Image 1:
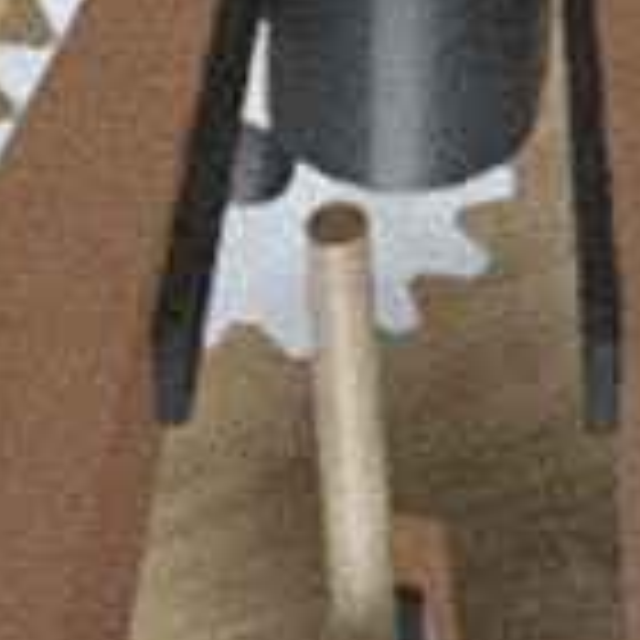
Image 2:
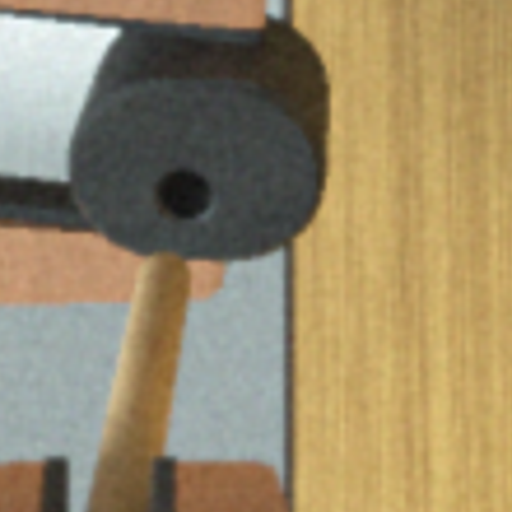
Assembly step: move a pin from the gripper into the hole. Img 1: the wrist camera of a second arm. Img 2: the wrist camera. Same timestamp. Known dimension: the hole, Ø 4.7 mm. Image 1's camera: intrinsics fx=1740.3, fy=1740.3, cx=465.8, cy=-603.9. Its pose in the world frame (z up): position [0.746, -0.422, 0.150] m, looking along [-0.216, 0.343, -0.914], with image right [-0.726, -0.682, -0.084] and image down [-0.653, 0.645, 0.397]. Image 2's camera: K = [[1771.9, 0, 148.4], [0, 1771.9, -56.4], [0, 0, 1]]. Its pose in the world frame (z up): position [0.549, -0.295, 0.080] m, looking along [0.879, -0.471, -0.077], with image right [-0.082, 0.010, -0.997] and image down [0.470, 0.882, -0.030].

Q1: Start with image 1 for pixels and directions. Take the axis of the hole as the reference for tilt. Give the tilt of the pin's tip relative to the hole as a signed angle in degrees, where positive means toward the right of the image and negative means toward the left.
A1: -4.2°
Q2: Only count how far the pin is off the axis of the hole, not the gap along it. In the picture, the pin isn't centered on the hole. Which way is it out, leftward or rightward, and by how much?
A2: Leftward, 2.5 mm
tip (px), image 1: [336, 223]
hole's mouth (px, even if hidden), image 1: [376, 90]
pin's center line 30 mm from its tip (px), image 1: [361, 584]
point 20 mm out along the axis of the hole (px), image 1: [370, 349]
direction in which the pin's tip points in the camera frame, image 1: [-0.04, -0.97, -0.24]
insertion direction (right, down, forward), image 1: [0.03, -0.97, -0.23]
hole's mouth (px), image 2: [185, 197]
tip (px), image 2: [165, 277]
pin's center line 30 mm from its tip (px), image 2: [127, 474]
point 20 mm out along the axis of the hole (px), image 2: [159, 316]
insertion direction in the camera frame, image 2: [0.12, -0.33, 0.94]
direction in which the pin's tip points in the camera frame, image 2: [0.09, -0.26, 0.96]
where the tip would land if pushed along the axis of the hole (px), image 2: [177, 221]
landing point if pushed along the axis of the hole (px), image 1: [338, 93]
